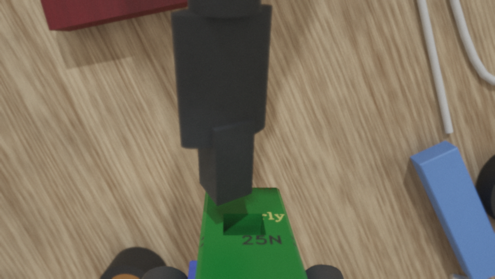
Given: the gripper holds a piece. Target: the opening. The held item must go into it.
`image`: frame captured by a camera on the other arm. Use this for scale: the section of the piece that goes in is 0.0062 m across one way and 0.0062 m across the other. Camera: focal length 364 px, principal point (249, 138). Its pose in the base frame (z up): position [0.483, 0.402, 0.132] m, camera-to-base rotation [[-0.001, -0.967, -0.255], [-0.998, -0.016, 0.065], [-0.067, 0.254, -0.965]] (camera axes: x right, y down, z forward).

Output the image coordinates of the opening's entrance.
(243, 223)
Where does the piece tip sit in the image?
(225, 189)
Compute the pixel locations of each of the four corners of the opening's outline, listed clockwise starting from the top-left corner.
(223, 213), (262, 213), (266, 235), (223, 235)
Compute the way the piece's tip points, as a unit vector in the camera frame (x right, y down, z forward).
[-0.03, 0.86, 0.52]
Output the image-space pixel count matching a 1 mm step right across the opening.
6.0
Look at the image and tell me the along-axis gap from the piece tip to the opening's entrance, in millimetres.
6.3 mm
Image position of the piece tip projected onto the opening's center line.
(244, 189)
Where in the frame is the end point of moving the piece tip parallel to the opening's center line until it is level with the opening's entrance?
(224, 224)
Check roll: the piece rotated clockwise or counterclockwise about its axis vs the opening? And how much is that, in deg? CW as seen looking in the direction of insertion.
counterclockwise, 28°
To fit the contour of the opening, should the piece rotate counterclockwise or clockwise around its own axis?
clockwise
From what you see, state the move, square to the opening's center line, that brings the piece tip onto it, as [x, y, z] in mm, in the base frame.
[-0.1, -3.1, -0.4]
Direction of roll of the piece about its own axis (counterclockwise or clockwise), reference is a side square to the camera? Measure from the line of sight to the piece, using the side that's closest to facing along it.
counterclockwise
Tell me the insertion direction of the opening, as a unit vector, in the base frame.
[-1.00, 0.04, -0.05]
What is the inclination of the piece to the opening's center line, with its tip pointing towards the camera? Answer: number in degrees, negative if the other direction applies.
-13
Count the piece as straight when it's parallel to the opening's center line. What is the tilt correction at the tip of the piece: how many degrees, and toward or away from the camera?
13° toward the camera
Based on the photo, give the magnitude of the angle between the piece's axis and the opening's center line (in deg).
13°
